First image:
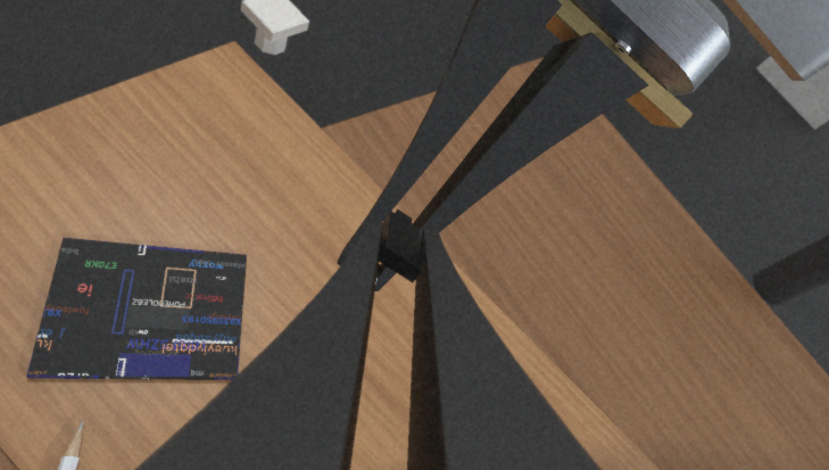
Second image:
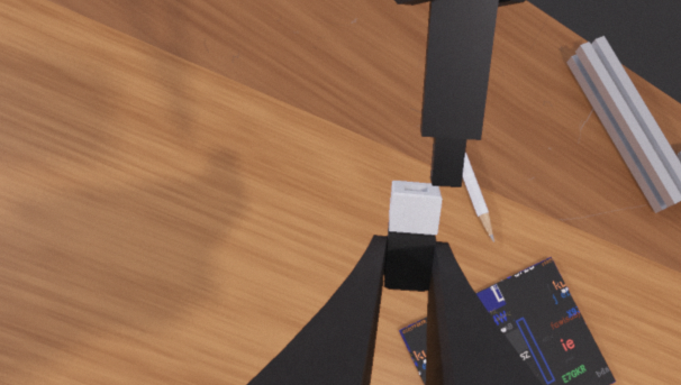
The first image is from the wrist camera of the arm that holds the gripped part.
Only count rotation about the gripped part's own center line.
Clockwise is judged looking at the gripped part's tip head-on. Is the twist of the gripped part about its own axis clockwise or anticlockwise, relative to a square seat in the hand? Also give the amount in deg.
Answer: anticlockwise, 27 degrees
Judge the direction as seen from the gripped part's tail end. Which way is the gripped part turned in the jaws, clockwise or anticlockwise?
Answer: clockwise
